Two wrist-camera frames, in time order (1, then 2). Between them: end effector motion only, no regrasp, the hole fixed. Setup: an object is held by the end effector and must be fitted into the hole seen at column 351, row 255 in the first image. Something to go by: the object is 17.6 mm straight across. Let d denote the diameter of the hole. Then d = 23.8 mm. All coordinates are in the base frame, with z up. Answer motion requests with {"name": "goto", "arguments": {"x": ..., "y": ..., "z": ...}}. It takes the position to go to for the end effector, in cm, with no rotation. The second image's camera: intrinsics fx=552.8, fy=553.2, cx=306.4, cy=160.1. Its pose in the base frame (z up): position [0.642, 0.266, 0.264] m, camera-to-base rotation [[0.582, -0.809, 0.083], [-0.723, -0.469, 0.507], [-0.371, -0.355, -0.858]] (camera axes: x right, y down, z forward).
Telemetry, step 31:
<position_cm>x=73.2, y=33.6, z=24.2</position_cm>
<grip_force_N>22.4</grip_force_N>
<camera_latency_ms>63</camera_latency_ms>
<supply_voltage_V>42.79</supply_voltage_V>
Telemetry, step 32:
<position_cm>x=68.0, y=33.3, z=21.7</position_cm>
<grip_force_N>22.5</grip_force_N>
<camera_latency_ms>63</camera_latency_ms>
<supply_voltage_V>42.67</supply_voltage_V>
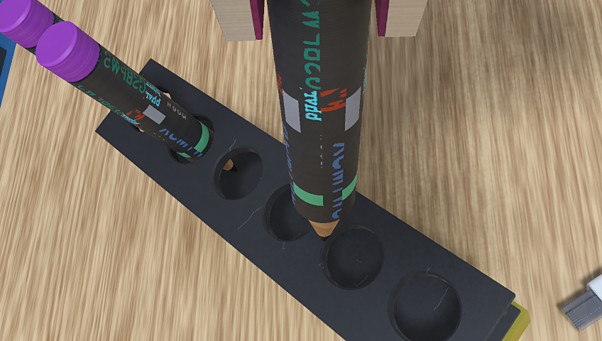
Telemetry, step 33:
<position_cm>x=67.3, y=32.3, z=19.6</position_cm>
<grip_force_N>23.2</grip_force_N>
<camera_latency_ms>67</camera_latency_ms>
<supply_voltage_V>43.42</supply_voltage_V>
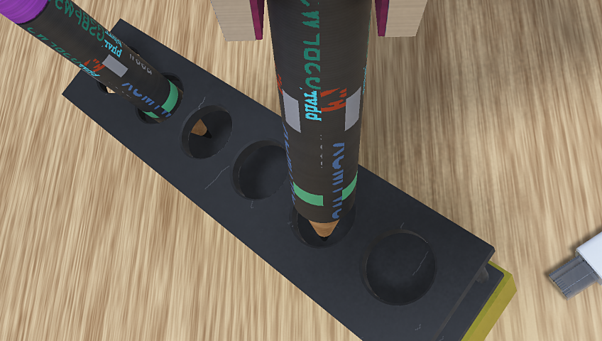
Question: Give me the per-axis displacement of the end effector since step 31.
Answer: x=-5.9, y=-1.3, z=-4.6
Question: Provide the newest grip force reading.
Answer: 23.2 N
